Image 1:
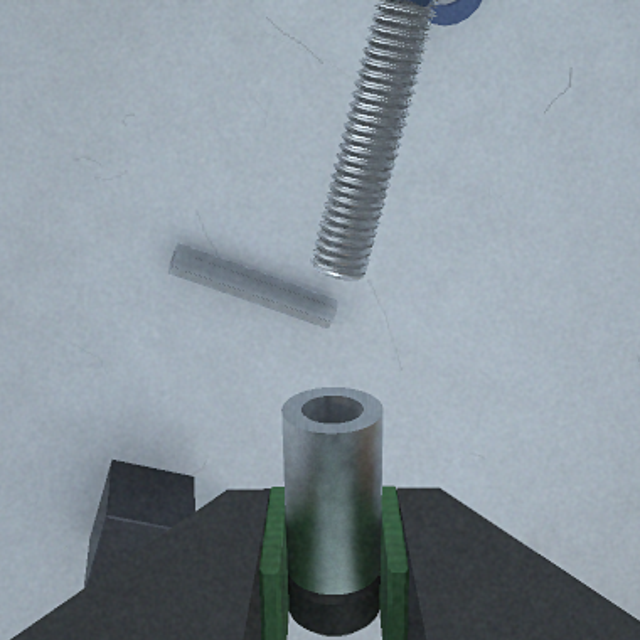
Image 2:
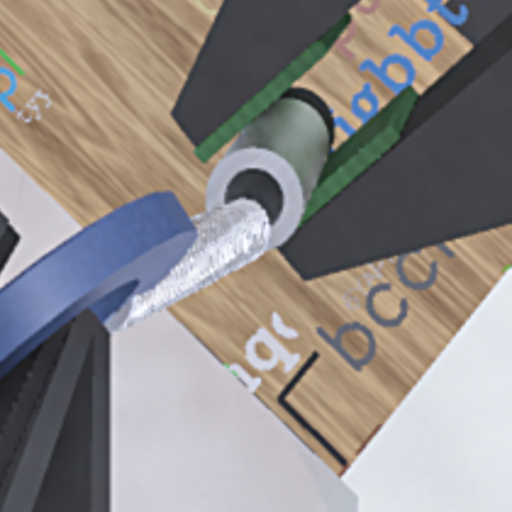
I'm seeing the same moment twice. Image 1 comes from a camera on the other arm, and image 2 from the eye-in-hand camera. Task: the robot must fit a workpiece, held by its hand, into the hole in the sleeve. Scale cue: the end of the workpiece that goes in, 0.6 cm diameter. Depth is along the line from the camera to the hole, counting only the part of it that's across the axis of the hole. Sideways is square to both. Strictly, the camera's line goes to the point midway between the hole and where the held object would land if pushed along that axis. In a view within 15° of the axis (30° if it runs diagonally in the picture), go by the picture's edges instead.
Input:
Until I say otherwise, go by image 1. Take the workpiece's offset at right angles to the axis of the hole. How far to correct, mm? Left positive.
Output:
1 mm
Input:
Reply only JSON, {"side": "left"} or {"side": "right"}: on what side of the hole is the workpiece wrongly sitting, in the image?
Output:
{"side": "right"}
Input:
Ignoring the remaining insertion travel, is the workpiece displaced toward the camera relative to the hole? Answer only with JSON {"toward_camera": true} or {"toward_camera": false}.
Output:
{"toward_camera": true}
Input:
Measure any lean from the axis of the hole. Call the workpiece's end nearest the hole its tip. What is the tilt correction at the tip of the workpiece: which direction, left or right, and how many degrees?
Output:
Right, 14°
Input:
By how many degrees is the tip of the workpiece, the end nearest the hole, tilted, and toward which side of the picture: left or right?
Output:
14° to the left
